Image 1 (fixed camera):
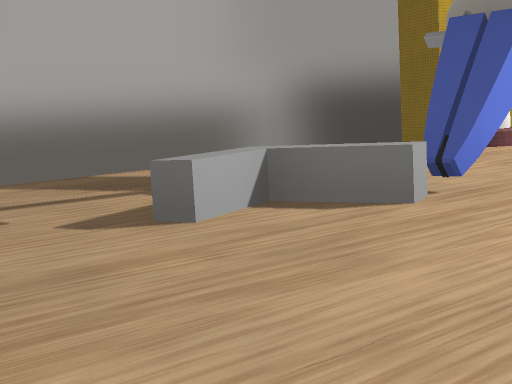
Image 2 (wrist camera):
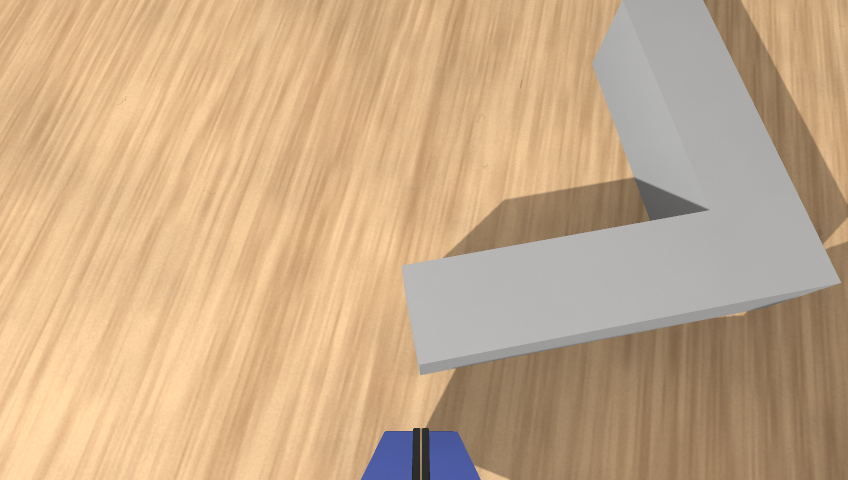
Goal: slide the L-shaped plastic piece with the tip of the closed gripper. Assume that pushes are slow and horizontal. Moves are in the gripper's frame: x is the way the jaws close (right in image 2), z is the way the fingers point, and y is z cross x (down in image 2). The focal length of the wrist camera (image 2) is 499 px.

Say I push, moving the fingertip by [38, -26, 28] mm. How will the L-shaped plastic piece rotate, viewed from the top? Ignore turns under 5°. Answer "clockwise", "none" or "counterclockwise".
clockwise

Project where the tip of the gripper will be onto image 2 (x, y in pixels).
[546, 310]
